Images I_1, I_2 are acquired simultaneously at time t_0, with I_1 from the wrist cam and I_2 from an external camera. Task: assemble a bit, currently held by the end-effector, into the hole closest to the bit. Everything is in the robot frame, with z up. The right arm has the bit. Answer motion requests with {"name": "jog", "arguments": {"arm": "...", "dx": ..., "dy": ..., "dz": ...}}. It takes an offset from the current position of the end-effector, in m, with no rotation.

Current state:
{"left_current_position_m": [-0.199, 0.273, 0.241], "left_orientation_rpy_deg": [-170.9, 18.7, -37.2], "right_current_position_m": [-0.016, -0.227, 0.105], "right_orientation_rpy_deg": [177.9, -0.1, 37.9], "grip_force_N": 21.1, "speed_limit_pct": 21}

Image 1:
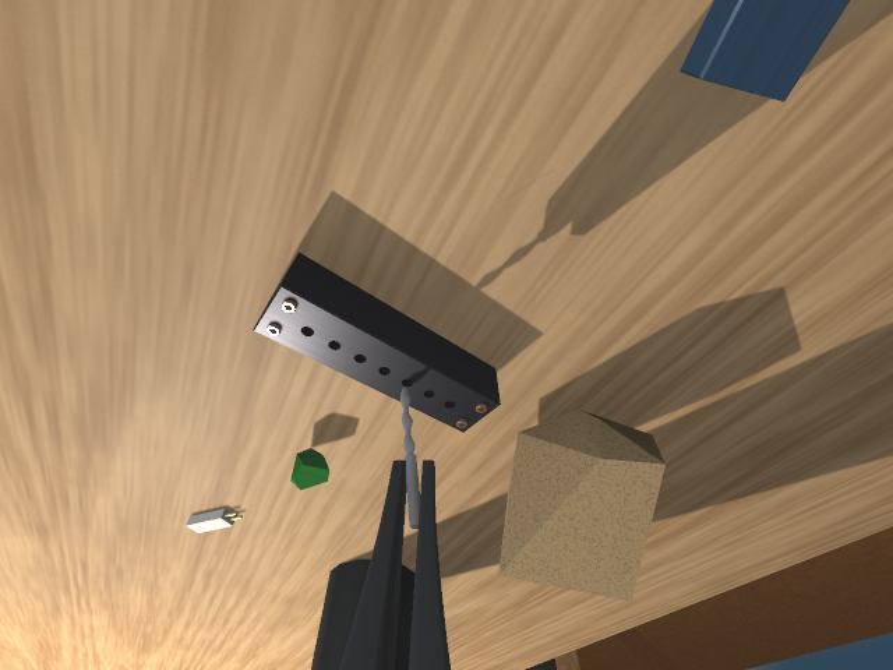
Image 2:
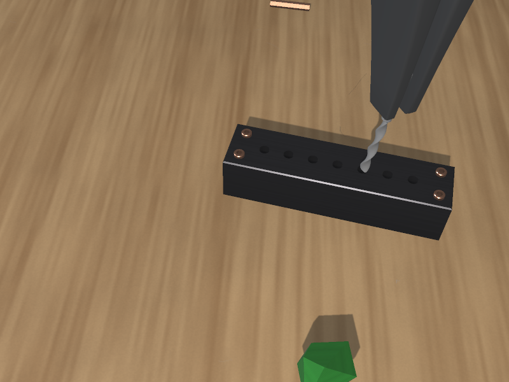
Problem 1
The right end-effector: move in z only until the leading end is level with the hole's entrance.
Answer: {"name": "jog", "arguments": {"arm": "right", "dx": 0.000, "dy": 0.000, "dz": -0.002}}
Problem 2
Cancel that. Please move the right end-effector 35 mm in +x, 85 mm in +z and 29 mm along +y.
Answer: {"name": "jog", "arguments": {"arm": "right", "dx": 0.035, "dy": 0.029, "dz": 0.085}}
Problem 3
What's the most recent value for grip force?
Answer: 21.1 N
